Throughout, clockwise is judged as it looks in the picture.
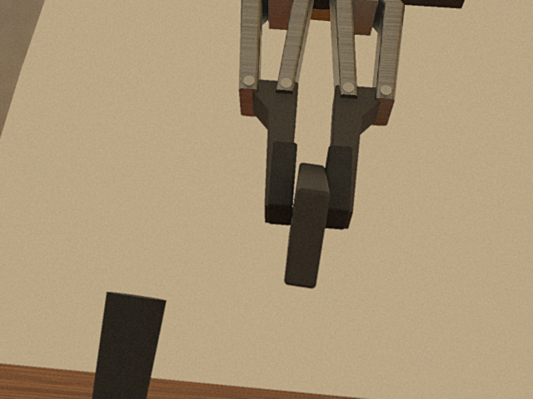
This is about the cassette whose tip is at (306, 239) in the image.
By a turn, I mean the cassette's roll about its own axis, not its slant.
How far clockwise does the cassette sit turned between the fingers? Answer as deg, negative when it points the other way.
4

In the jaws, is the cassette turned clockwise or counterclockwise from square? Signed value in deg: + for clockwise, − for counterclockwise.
4
